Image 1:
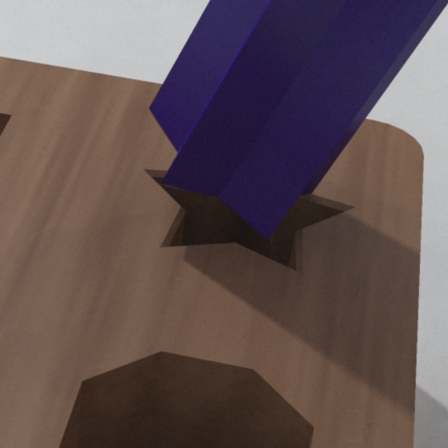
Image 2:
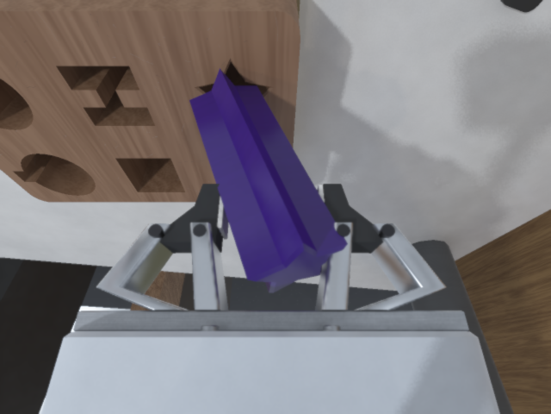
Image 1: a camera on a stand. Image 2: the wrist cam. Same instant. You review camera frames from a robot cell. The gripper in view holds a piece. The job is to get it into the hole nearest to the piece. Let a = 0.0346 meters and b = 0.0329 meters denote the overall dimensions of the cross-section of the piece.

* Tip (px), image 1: x=223, y=171
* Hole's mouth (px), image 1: x=243, y=206
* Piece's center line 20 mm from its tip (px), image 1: x=277, y=88
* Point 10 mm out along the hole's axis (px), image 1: x=251, y=160
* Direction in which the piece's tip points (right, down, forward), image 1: [-0.41, 0.65, 0.64]
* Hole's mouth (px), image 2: x=235, y=98
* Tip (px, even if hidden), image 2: x=224, y=101
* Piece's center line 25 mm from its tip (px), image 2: x=238, y=131
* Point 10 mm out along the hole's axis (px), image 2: x=233, y=110
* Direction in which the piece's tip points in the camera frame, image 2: [-0.35, -0.77, 0.53]
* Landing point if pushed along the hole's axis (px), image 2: x=226, y=95
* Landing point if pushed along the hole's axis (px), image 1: x=219, y=196
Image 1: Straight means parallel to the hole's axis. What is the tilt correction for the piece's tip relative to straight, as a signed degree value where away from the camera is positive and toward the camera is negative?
-1.8°
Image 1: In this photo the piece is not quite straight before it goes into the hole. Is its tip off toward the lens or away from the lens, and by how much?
Away from the lens, 1.8°
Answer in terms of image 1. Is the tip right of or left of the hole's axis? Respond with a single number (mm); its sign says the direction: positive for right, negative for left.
-4.7
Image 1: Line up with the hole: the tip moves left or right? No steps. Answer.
Right
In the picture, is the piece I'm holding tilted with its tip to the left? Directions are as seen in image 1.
Yes
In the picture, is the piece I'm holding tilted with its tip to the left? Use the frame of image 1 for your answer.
Yes
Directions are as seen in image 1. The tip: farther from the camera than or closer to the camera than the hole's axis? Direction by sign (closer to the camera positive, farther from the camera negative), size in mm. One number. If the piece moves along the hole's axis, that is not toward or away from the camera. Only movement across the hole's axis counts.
-2.3
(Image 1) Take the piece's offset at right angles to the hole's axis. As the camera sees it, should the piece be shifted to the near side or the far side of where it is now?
the near side
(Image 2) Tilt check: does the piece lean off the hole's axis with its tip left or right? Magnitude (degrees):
19.9 deg left
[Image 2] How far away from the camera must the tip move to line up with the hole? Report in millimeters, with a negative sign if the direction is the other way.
+0.8
